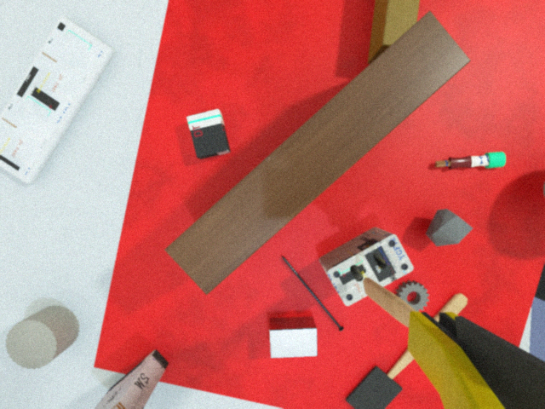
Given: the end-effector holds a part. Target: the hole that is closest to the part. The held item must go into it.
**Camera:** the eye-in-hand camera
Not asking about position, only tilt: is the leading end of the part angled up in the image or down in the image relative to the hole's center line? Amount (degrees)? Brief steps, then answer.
Leading end at (365,284)
50 mm back along its center line: (403,312)
If it were straight, that would be at (397,317)
The difference has a component of 5.3 px up in the image
At about 1.94 px/mm, that's 5.3 / 1.94 = 2.7 mm
Its rear end leans asin(2.7 / 50) = 3° that way, so its leading end points down in the image
=> down, 3°

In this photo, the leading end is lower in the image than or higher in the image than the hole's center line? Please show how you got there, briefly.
Leading end at (365,284), hole at (356,273)
Gap along the axis ≈ 12.6 mm
Pushed straight in, it lands at (359,278)
Its miss has a component of 5.5 px down in the image
Scale that way ≈ 1.38 px/mm
Offset = 5.5 / 1.38 = 4.0 mm
=> lower

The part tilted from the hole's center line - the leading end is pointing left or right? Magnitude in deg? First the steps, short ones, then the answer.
Leading end at (365,284)
50 mm back along its center line: (403,312)
If it were straight, that would be at (397,317)
The difference has a component of 5.6 px right
At about 1.99 px/mm, that's 5.6 / 1.99 = 2.8 mm
Its rear end leans asin(2.8 / 50) = 3° that way, so its leading end points left
=> left, 3°

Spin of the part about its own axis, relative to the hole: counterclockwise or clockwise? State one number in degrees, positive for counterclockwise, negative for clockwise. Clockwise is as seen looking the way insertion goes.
-20

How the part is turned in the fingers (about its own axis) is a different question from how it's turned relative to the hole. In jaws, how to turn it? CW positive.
+11°

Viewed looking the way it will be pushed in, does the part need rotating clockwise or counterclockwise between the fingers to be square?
clockwise

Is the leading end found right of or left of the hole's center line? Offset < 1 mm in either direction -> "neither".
right

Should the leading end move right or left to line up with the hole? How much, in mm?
left, 2.5 mm

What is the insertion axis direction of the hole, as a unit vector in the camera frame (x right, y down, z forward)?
[-0.01, -0.07, 1.00]

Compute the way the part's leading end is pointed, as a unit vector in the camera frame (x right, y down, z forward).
[-0.06, -0.01, 1.00]

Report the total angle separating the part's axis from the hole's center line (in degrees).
5°
